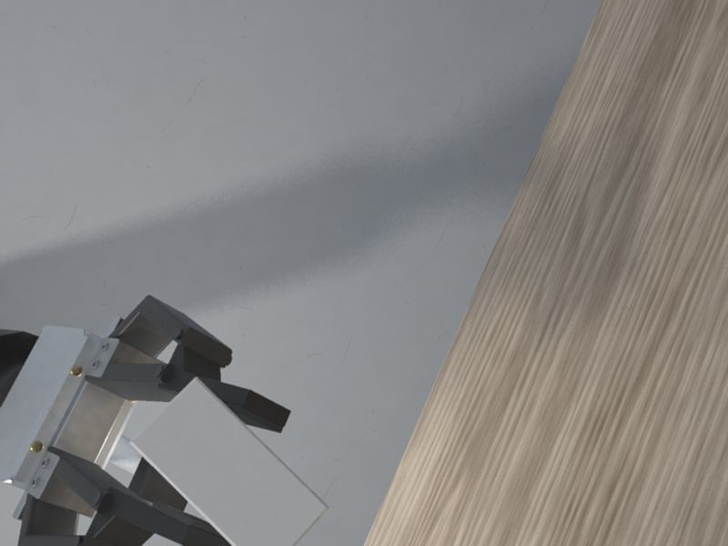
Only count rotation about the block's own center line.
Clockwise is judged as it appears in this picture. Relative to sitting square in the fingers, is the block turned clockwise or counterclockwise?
Clockwise
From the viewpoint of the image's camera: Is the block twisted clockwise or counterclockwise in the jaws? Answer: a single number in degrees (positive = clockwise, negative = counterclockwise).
21
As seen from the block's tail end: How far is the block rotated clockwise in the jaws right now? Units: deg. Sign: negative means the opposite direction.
-21
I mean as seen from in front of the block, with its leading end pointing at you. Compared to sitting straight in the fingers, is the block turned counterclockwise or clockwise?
Clockwise
